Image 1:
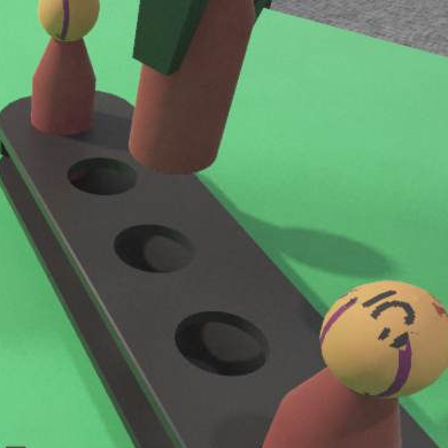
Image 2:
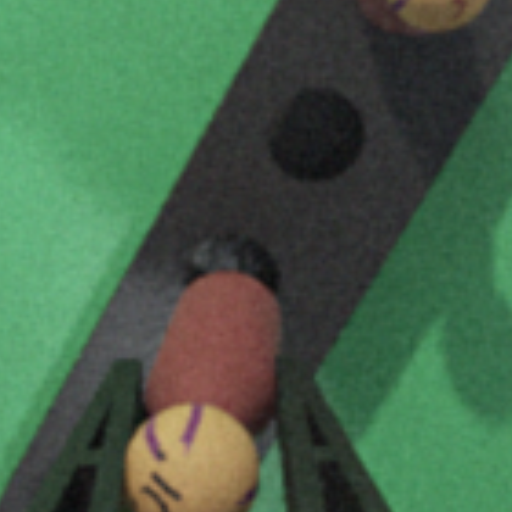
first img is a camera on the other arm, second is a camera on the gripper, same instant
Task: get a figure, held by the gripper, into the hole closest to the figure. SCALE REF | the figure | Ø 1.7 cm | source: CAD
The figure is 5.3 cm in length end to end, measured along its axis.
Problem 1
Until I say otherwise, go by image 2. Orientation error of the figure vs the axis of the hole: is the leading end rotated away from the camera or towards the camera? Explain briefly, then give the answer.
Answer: If it were straight, the figure would be seen about 18° from end-on
It's seen about 23° from end-on
Its back end leans 23 - 18 = 5° away from the camera, so its leading end points towards the camera
=> towards

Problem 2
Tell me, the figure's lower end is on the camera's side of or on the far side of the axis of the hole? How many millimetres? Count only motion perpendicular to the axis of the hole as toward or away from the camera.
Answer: 0.0 mm

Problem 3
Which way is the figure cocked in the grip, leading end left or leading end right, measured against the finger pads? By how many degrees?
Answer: right, 6°
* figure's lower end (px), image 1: (172, 150)
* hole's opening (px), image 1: (153, 247)
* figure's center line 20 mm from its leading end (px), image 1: (193, 52)
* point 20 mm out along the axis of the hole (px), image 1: (168, 167)
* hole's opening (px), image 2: (232, 280)
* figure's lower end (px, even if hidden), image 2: (228, 322)
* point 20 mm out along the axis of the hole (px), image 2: (229, 314)
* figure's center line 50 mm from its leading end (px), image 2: (186, 498)
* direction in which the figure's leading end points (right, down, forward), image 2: [0.08, -0.26, 0.96]
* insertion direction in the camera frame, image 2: [0.02, -0.20, 0.98]
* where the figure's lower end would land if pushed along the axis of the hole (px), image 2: (232, 280)
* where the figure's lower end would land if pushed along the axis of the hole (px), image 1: (153, 247)
